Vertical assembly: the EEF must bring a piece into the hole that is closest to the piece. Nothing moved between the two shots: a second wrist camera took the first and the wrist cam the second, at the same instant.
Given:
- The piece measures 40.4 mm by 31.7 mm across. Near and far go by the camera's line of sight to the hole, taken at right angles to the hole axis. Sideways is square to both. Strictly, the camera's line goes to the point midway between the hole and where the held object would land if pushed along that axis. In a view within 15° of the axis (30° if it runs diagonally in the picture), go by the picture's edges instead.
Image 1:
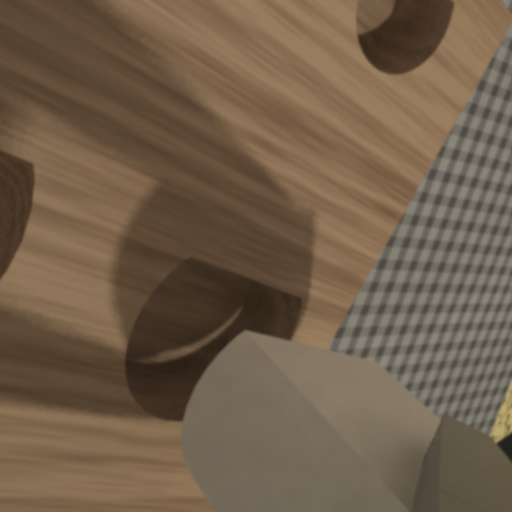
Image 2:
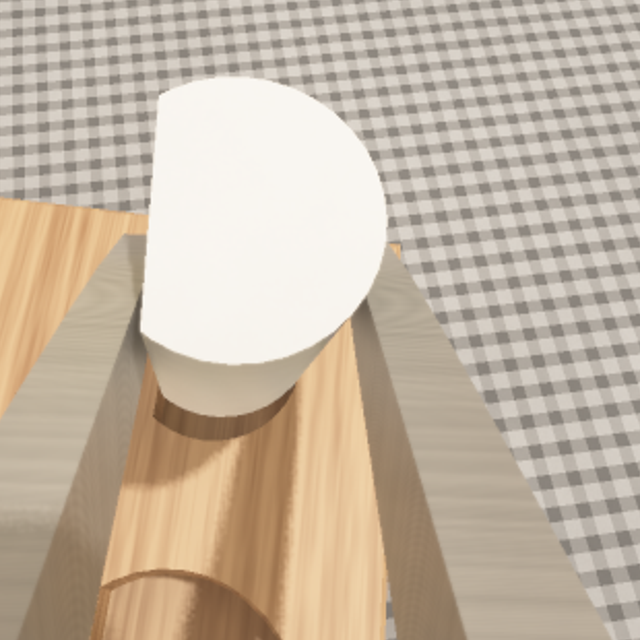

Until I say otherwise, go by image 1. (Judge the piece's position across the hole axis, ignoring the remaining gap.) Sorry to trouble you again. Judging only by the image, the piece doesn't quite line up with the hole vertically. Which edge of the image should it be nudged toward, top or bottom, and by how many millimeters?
Top, 2 mm

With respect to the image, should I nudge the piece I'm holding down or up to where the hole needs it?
up

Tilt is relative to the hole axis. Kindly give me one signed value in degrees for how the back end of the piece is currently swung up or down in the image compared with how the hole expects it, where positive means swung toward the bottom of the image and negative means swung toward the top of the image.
+5°

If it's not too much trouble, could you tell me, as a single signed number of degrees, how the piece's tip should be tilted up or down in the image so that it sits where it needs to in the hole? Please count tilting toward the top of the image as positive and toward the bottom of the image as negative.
-5°

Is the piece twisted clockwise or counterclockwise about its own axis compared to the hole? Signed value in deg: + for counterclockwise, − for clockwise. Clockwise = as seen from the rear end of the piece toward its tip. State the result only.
5

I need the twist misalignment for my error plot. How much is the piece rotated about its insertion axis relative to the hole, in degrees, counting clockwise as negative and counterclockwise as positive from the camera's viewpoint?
5°

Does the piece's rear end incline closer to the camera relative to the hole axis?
yes

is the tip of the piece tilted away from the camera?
yes
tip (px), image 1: (286, 402)
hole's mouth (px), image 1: (221, 330)
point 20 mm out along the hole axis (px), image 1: (280, 382)
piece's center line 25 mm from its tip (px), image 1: (362, 489)
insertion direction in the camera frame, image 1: [-0.69, -0.35, 0.64]
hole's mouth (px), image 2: (214, 352)
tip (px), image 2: (222, 319)
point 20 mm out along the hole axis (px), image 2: (213, 324)
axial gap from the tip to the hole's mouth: 23 mm
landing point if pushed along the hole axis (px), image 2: (223, 352)
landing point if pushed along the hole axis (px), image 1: (217, 339)
